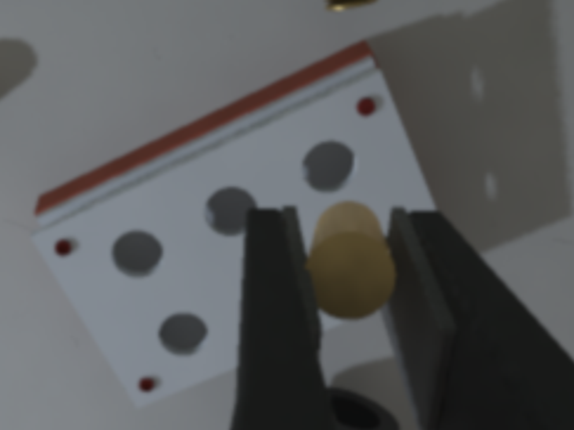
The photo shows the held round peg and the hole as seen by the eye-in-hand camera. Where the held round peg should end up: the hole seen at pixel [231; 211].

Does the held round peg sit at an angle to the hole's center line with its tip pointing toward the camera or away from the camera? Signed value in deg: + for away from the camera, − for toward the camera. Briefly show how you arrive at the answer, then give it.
Tip at (348, 234)
30 mm back along its center line: (348, 257)
If it were straight, that would be at (376, 315)
The difference has a component of 57.0 px toward the camera
At about 5.89 px/mm, that's 57.0 / 5.89 = 9.7 mm
Its tail end leans asin(9.7 / 30) = 19° that way, so its tip points away from the camera
=> +19
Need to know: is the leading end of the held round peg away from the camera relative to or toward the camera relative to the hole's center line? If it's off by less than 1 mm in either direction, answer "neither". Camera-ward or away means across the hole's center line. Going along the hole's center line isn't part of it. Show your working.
Tip at (348, 234), hole at (231, 211)
Gap along the axis ≈ 44.8 mm
Pushed straight in, it lands at (318, 149)
Its miss has a component of 41.1 px toward the camera
Scale that way ≈ 4.25 px/mm
Offset = 41.1 / 4.25 = 9.7 mm
=> Toward
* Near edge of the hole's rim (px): (225, 187)
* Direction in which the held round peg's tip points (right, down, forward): [0.16, -0.20, 0.97]
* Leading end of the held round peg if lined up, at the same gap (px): (240, 306)
